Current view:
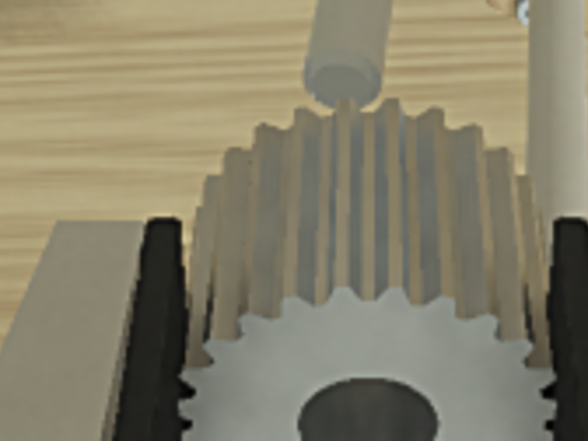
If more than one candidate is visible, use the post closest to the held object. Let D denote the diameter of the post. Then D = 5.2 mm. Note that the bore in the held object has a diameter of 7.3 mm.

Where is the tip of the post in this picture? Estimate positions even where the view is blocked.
(340, 87)

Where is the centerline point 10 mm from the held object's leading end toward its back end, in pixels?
(368, 378)

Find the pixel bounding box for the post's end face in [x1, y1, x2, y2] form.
[310, 64, 370, 110]

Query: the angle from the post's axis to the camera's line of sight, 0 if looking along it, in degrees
43.6°

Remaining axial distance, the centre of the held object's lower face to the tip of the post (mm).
9.8 mm

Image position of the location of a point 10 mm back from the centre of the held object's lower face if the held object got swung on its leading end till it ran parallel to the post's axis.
(348, 377)

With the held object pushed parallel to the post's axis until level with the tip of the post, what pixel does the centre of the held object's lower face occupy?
(384, 107)

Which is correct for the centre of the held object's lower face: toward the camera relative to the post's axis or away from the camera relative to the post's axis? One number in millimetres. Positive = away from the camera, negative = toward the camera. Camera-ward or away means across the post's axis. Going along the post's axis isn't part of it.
+1.1

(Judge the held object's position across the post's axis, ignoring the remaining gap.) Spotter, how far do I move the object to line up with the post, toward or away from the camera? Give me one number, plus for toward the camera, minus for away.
+1.1 mm

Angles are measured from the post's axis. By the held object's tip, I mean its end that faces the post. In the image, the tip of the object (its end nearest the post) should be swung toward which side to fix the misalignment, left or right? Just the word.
right

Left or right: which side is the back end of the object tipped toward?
Right
